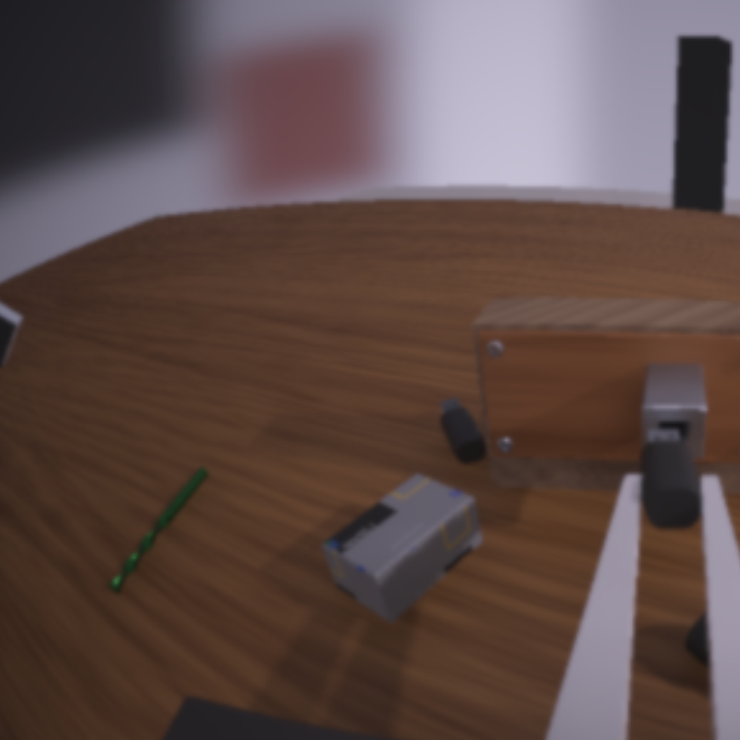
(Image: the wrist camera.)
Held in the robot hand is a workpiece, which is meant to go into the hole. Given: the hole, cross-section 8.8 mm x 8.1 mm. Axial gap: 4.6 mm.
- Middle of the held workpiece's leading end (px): [662, 442]
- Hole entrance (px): [673, 433]
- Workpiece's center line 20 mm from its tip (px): [667, 471]
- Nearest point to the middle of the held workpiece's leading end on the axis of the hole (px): [673, 442]
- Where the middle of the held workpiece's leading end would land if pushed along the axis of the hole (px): [663, 433]

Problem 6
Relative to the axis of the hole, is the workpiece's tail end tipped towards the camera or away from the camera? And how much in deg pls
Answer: 11.2° towards

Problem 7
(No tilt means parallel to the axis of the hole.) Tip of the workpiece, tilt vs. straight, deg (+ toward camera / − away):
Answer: -11.2°

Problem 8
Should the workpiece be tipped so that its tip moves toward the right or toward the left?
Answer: Its tip should move toward the right.

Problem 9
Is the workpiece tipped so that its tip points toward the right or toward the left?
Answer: Its tip points toward the left.
